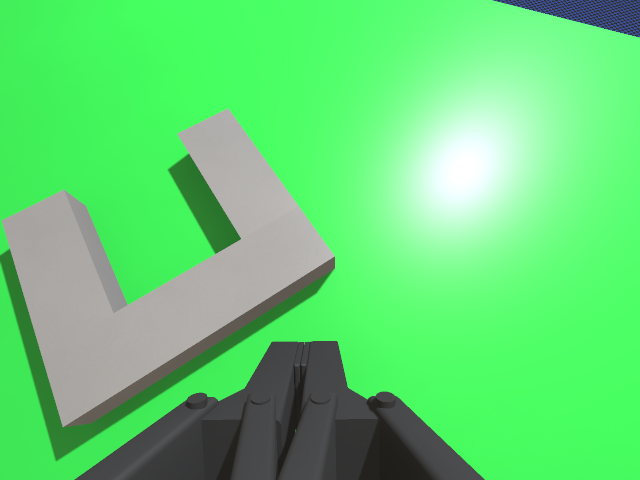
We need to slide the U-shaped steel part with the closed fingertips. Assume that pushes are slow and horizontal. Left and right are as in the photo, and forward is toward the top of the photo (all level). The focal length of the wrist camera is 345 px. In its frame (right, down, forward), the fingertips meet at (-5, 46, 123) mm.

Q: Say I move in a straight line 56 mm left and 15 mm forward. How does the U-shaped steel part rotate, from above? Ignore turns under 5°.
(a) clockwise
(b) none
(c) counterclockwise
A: a
